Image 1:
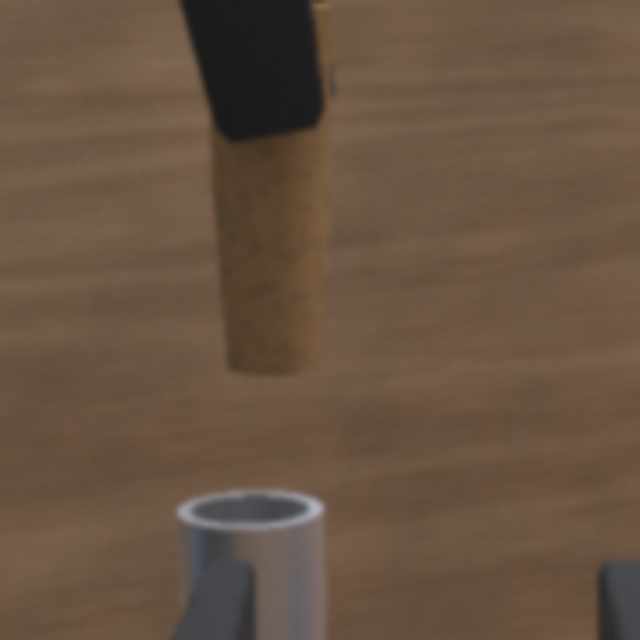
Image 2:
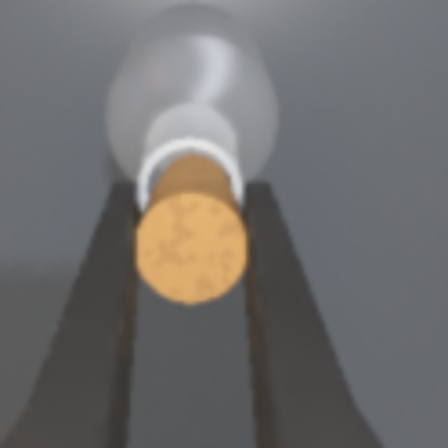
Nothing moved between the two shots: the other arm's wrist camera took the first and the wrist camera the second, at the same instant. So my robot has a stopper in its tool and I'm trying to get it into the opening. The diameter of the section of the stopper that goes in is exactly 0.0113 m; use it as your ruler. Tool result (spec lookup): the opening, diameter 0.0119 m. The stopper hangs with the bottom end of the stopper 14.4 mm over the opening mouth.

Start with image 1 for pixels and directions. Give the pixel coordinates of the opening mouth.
[250, 509]
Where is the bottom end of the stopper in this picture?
[274, 367]
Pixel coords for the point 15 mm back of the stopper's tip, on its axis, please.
[271, 213]
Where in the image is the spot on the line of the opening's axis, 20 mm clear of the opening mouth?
[244, 309]
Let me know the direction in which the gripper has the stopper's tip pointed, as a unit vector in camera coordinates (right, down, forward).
[0.00, 0.96, 0.27]
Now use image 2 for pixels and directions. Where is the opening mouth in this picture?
[189, 189]
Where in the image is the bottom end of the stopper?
[193, 189]
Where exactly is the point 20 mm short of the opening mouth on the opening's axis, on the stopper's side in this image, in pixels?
[188, 219]
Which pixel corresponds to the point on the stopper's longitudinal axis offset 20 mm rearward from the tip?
[192, 220]
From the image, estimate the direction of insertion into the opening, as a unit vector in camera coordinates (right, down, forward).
[0.00, -0.19, 0.98]
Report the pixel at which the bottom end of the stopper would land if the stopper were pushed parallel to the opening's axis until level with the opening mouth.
[194, 169]
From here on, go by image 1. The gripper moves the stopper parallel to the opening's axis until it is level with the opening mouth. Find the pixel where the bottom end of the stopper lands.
[278, 510]
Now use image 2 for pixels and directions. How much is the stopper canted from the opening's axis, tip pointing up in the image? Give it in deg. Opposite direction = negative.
-1
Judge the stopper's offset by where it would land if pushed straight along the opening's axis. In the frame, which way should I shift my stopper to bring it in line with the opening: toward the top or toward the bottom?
bottom
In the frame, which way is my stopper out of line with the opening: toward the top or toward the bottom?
top
